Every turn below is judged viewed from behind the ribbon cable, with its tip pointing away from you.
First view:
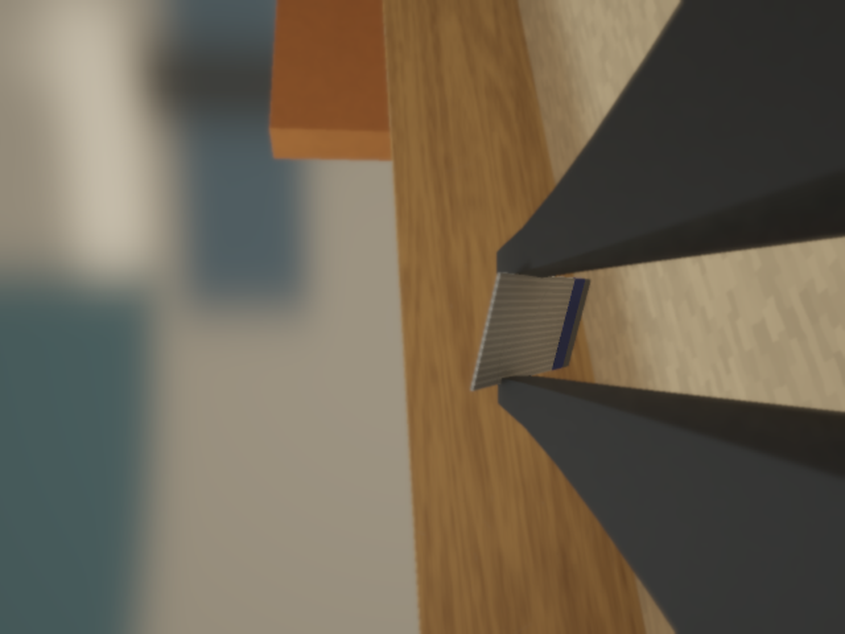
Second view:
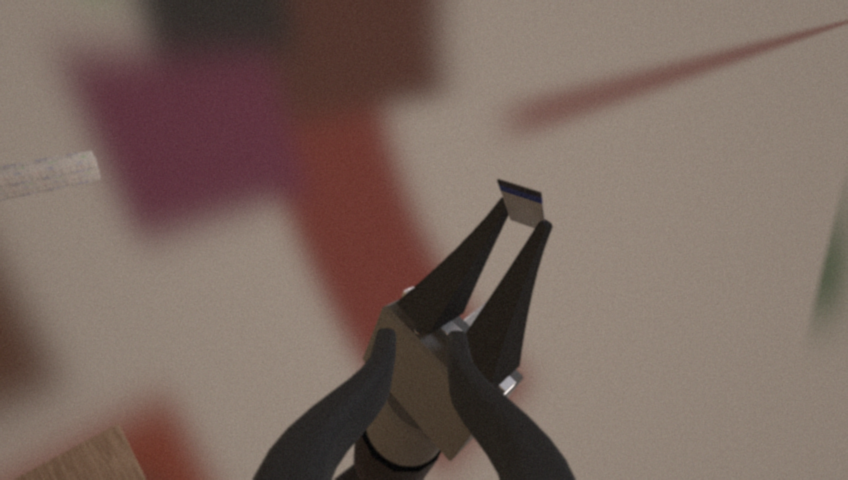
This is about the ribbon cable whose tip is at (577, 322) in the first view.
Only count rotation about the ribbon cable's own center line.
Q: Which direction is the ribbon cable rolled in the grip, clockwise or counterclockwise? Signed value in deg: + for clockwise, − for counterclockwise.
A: 16
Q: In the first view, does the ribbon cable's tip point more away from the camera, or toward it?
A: away
